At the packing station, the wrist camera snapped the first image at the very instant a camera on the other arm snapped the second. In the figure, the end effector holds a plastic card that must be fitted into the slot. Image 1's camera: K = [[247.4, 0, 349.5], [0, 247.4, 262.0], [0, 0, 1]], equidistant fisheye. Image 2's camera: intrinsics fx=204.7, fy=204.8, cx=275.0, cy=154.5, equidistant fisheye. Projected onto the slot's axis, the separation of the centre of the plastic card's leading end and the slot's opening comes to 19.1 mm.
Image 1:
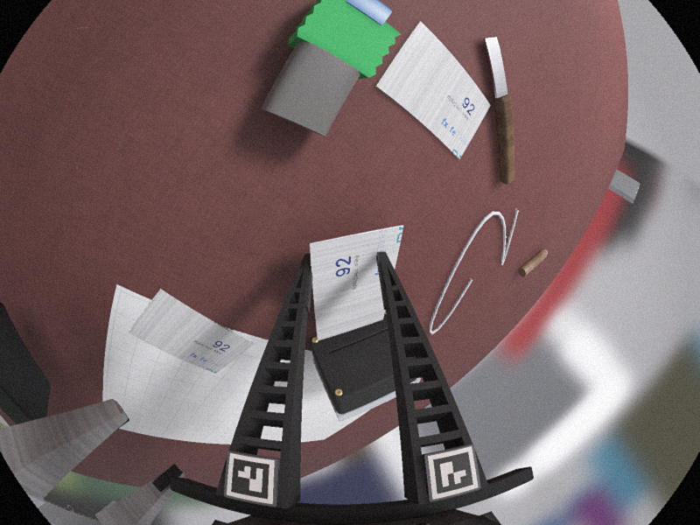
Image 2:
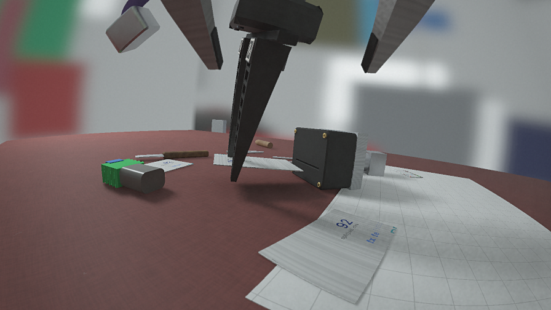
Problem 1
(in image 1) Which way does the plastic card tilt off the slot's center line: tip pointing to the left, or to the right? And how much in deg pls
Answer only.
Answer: left, 5°
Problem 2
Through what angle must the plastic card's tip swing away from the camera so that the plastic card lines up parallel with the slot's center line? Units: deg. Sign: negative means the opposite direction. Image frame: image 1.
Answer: -1
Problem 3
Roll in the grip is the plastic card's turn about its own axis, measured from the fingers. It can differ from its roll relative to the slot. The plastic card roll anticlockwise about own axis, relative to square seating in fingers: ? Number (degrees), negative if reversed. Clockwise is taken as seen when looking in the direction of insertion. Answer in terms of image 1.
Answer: 22
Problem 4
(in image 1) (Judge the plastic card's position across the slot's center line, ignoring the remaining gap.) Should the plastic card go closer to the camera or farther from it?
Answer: Farther
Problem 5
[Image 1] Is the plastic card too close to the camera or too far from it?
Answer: Too close
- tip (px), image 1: (351, 329)
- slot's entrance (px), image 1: (359, 340)
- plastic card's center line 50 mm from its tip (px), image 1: (355, 283)
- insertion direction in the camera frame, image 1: [0.04, 0.78, 0.62]
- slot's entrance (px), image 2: (306, 163)
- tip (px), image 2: (293, 165)
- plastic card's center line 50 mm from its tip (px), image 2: (248, 161)
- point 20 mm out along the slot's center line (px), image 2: (290, 163)
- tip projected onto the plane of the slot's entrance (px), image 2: (308, 165)
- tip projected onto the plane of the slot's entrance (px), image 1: (352, 343)
